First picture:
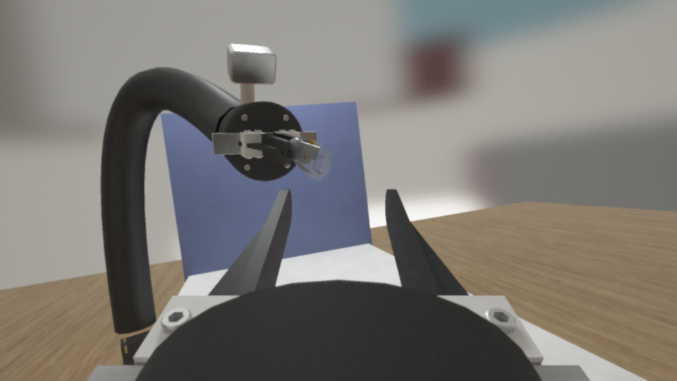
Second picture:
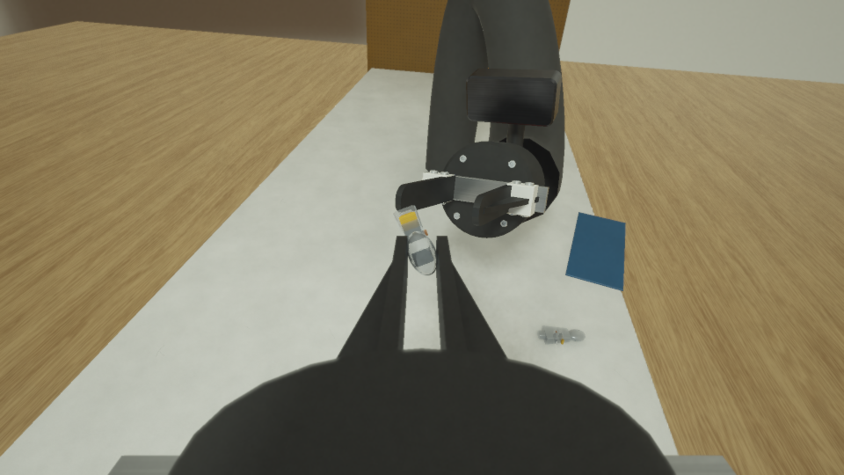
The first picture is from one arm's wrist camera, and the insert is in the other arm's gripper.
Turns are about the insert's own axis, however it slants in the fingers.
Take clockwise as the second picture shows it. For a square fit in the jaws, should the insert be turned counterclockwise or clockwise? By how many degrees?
19.3 deg clockwise
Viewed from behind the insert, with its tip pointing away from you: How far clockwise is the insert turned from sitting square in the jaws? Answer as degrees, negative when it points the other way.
-19.3
